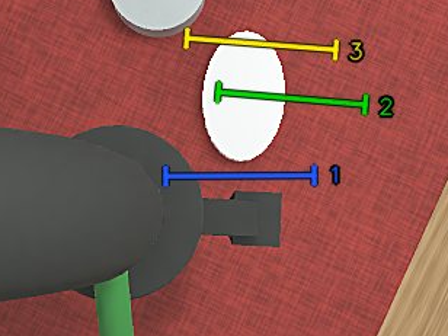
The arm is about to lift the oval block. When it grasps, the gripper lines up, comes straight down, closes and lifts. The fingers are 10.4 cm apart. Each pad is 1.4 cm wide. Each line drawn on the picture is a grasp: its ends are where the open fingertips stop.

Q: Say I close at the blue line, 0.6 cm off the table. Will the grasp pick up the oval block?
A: No.
